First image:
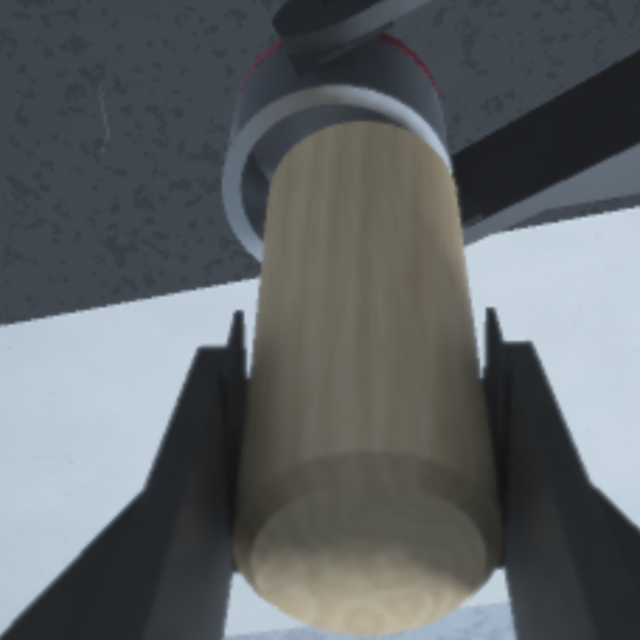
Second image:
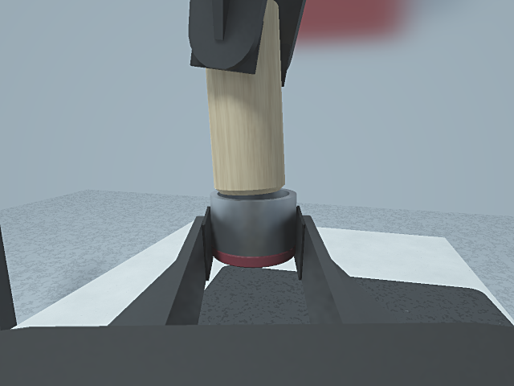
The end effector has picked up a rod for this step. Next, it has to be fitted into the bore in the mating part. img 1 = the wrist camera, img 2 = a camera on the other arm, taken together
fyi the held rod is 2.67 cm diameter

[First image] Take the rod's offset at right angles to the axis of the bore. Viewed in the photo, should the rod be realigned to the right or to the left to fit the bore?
Left

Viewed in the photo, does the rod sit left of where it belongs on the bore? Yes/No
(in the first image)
No
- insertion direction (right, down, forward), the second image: [0.00, 0.98, 0.17]
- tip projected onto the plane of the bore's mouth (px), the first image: (362, 191)
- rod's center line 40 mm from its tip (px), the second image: (243, 80)
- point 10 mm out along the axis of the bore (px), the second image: (253, 167)
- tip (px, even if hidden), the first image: (362, 196)

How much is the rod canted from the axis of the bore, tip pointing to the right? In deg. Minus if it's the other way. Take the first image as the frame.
-0.2

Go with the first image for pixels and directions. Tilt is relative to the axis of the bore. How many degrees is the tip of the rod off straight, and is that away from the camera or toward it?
3.0°, toward the camera

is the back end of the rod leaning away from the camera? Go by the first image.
yes
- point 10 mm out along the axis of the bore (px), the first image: (336, 229)
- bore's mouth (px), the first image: (337, 192)
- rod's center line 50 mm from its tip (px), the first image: (366, 450)
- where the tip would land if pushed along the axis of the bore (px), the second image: (250, 194)
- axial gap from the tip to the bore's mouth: 1.6 mm
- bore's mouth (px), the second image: (253, 192)
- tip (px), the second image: (250, 190)
